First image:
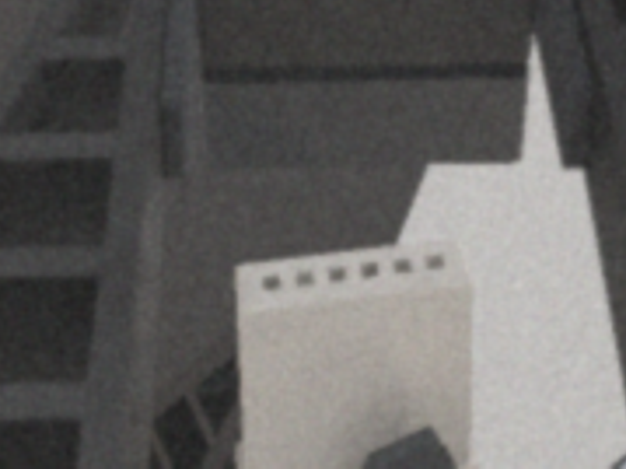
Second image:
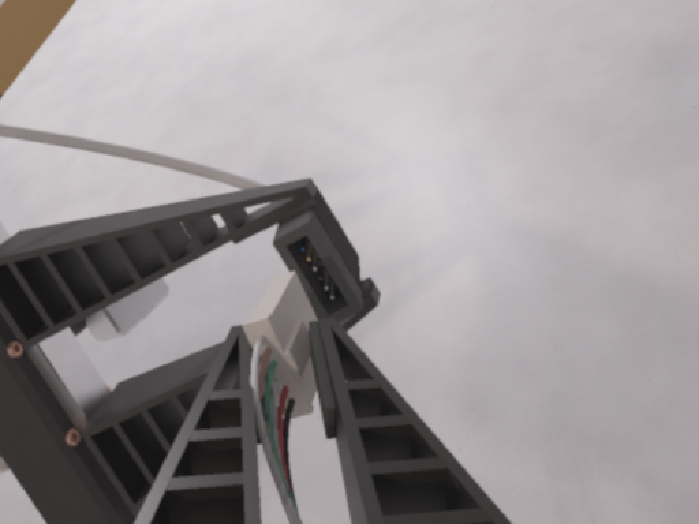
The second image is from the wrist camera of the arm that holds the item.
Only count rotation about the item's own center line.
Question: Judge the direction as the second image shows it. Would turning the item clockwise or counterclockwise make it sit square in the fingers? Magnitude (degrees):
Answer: Clockwise, 22°
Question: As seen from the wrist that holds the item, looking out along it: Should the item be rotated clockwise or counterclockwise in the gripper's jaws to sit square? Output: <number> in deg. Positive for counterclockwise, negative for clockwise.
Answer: -22
